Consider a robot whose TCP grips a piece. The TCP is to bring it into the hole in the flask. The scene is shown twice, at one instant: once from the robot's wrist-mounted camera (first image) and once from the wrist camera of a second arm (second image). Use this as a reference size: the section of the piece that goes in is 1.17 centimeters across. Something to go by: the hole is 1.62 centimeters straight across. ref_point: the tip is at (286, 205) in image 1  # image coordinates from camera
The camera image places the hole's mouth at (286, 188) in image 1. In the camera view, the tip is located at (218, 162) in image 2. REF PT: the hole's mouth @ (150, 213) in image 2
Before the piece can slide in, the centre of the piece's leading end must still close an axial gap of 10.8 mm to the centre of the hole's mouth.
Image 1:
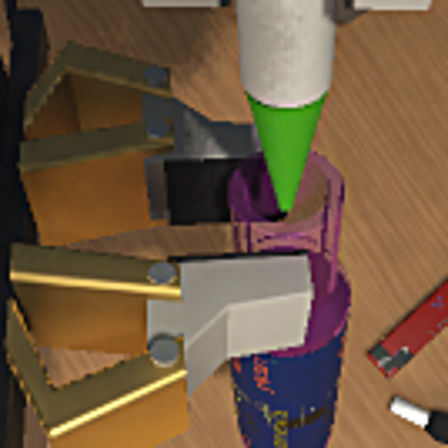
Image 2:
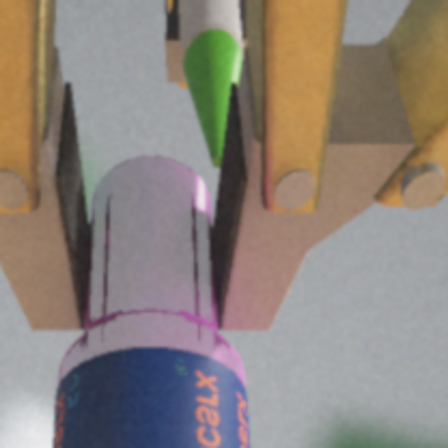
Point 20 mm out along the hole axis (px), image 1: (286, 108)
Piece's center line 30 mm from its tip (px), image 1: (286, 61)
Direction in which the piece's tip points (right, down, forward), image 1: [-0.02, 0.52, 0.86]
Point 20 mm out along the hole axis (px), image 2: (150, 134)
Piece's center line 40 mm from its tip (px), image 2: (209, 22)
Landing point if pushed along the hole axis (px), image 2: (220, 206)
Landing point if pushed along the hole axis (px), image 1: (285, 243)
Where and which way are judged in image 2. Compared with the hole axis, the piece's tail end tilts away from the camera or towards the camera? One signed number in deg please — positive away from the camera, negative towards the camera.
0
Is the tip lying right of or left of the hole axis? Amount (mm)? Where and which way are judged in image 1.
0 mm
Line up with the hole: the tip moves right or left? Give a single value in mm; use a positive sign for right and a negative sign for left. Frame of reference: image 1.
0
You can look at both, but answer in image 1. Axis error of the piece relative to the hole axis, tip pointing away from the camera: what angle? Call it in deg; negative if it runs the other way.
0
